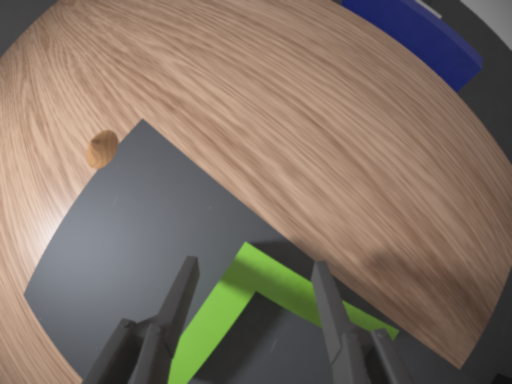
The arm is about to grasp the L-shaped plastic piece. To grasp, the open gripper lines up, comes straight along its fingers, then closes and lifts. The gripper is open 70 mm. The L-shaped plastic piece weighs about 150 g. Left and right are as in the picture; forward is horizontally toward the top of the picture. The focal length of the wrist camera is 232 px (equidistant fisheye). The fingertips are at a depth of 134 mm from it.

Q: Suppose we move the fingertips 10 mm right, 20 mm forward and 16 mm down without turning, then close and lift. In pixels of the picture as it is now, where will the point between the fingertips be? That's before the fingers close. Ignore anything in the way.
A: [270, 238]

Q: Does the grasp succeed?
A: No
